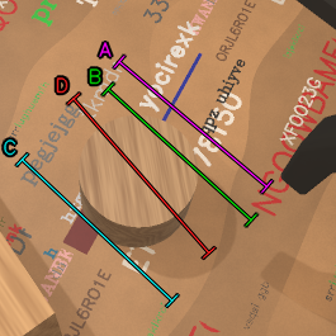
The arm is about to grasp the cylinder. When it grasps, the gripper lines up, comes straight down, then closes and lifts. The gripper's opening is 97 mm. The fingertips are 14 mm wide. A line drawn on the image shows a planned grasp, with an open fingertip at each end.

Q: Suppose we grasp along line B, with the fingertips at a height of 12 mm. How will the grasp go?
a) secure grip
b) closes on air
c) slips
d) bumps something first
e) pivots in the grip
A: c
